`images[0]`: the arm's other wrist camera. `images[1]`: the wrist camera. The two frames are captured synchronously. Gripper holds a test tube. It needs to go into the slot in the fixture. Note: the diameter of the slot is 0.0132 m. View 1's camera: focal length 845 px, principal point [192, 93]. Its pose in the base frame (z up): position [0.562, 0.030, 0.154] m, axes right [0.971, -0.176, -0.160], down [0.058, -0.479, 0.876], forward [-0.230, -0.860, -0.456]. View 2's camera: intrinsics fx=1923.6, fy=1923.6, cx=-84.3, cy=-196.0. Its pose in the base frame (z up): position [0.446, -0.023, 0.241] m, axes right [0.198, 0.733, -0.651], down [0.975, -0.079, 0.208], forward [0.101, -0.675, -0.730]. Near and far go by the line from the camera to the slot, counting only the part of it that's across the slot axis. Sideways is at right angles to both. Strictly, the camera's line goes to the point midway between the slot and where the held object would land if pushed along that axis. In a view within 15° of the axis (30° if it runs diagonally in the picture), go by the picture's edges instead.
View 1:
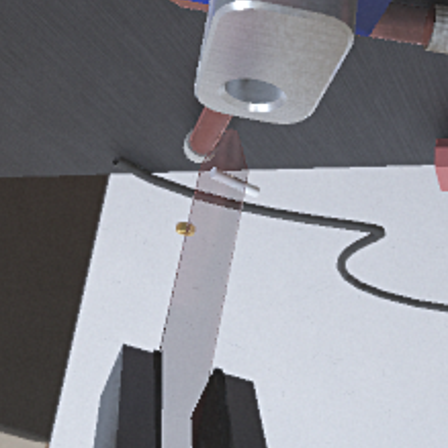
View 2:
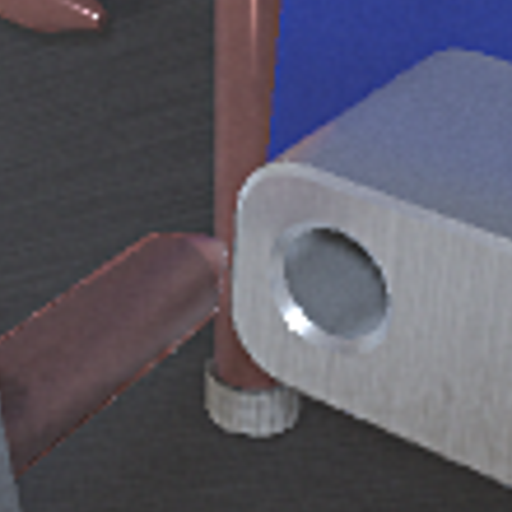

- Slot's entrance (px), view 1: [252, 95]
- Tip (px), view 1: [232, 132]
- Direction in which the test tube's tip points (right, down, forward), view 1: [0.20, -0.83, 0.52]
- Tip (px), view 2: [216, 248]
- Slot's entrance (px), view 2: [329, 288]
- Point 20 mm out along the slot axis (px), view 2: [235, 362]
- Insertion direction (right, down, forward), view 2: [0.65, -0.21, 0.73]
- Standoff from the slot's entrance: 4 mm
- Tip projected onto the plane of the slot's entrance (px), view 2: [236, 234]
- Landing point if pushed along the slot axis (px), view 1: [234, 115]
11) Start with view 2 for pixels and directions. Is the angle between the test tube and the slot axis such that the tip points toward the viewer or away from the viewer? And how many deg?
Away, 5°
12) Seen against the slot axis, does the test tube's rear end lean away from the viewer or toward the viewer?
Toward
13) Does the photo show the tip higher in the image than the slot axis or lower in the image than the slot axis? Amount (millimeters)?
Higher, 11 mm
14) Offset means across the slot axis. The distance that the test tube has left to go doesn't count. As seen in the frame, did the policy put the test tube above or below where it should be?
Above
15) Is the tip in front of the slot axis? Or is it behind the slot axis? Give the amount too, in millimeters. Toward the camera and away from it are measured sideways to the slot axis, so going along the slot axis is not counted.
Behind, 6 mm
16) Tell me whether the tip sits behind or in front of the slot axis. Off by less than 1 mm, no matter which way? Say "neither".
Behind
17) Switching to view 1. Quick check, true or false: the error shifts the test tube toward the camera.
False
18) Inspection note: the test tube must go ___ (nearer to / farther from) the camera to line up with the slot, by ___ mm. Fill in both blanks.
Nearer to, 12 mm
